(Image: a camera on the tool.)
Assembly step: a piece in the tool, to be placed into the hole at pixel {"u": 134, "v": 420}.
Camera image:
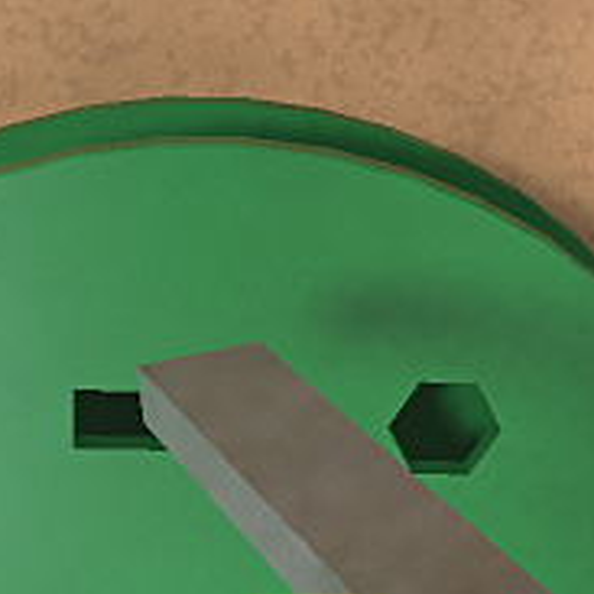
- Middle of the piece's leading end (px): (202, 381)
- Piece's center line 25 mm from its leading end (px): (286, 464)
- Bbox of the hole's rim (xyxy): [72, 389, 195, 451]
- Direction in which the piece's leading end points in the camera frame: [-0.53, -0.32, 0.79]
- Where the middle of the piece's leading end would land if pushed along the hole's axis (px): (201, 258)
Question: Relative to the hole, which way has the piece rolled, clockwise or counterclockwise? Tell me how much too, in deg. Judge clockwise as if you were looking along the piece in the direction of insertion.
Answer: 8° counterclockwise
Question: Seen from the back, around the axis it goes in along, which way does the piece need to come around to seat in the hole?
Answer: Clockwise
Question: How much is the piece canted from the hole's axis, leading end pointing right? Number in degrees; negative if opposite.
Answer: -18
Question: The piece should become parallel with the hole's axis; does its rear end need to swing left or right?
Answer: Left
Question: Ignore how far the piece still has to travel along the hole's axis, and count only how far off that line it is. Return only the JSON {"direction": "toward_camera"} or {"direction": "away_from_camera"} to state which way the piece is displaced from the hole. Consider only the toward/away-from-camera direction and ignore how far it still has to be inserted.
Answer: {"direction": "toward_camera"}
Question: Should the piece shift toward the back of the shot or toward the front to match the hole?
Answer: Toward the back
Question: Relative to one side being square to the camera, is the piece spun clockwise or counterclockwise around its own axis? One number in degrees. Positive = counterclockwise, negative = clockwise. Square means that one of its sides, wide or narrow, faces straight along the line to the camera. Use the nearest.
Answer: -35
